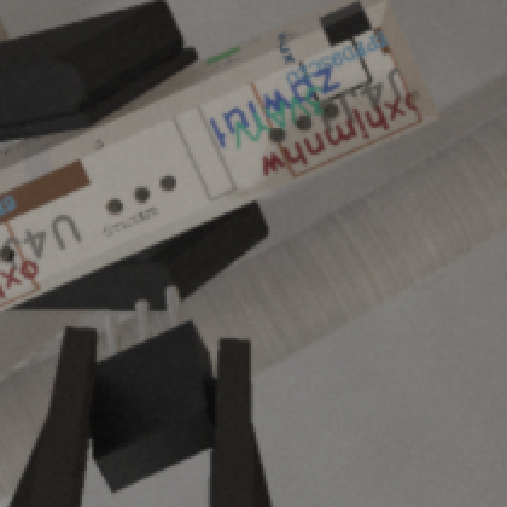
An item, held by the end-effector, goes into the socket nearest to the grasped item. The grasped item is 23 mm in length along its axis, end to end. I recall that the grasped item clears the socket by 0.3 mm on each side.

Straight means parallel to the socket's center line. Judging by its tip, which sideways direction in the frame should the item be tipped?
Right

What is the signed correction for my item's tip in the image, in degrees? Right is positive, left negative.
10°

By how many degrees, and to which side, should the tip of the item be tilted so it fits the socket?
10° to the right

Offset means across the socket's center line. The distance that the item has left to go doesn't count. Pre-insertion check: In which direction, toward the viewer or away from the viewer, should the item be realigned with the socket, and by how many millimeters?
Toward the viewer, 5.5 mm

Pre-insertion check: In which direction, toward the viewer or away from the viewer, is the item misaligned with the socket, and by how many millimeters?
Away from the viewer, 5.5 mm

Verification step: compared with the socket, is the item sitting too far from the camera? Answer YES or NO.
YES

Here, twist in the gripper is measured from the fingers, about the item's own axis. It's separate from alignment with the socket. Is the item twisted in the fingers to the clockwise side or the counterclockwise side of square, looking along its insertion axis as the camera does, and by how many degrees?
the counterclockwise side, 28 degrees

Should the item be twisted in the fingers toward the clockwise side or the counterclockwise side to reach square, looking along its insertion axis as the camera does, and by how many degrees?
the clockwise side, 28 degrees

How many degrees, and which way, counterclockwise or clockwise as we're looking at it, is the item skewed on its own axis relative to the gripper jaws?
28 degrees counterclockwise

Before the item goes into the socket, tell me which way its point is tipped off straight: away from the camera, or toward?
Toward

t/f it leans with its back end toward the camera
false

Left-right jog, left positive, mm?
2.3 mm
